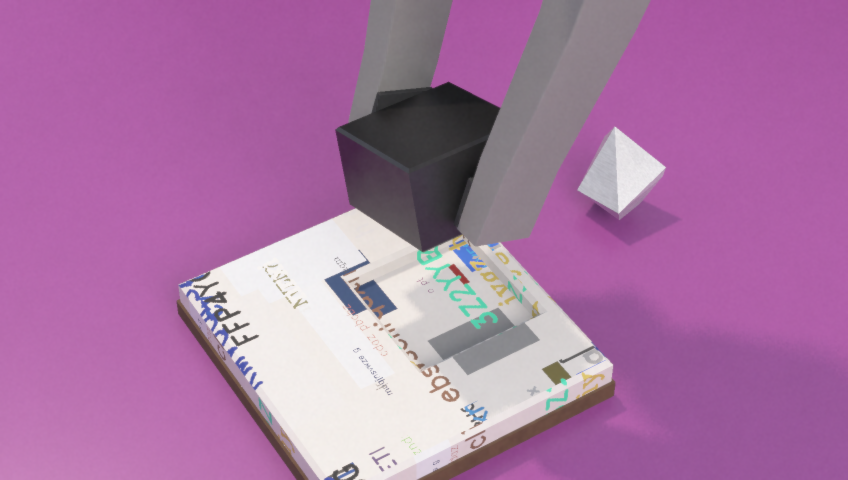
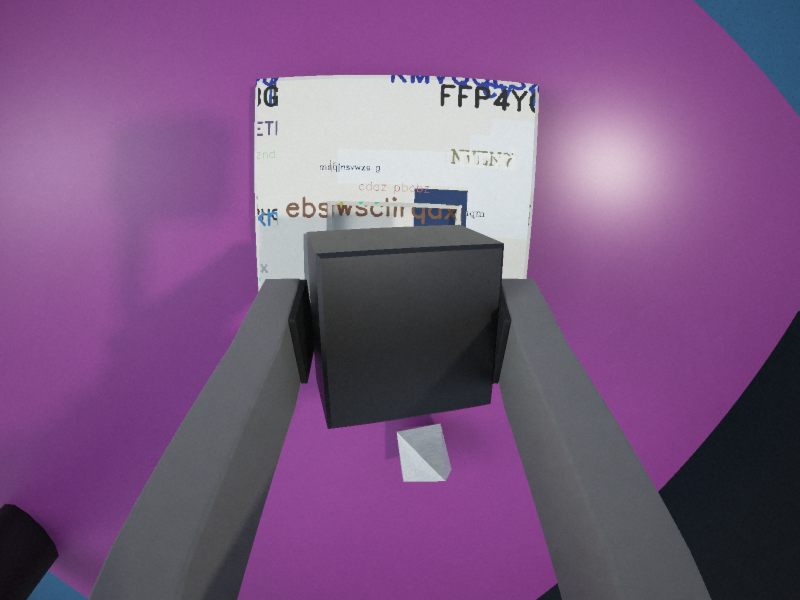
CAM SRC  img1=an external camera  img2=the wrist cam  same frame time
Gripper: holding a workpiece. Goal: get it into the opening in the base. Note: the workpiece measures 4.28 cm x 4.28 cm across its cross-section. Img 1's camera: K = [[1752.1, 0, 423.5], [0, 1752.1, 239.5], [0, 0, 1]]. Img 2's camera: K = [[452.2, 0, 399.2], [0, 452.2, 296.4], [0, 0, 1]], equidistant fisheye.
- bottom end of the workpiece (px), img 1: (443, 204)
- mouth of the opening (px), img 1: (443, 293)
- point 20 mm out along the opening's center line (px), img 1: (443, 251)
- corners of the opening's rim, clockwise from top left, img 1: (347, 277), (463, 225), (540, 310), (421, 367)
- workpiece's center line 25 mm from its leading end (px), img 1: (431, 132)
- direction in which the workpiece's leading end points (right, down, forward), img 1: [0.15, 0.86, 0.49]
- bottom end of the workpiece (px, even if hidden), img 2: (385, 301)
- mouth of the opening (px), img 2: (392, 268)
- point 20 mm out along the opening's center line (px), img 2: (388, 282)
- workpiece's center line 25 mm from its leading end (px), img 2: (411, 335)
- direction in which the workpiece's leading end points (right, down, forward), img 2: [-0.27, -0.31, 0.91]
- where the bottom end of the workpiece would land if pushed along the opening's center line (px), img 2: (393, 268)
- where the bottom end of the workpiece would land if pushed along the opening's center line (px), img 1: (441, 292)

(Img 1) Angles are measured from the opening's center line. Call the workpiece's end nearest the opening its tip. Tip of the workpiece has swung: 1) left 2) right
2

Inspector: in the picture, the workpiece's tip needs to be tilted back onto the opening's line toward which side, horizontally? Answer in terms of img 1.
Left

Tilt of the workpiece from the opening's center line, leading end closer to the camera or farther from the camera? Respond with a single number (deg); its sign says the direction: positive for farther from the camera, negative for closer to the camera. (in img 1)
-15.6

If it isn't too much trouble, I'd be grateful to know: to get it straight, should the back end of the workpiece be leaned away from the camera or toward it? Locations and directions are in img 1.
Toward

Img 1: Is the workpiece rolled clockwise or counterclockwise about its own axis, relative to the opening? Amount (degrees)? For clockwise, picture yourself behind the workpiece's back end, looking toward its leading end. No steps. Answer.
counterclockwise, 1.7°

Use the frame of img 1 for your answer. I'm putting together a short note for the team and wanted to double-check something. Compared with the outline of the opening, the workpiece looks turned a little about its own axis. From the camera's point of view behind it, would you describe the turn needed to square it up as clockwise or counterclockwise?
Clockwise

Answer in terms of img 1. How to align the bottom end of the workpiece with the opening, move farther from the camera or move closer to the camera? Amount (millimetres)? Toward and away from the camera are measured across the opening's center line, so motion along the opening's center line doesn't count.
0 mm

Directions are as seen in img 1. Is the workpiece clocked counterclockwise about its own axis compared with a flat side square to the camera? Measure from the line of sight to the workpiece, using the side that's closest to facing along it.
yes
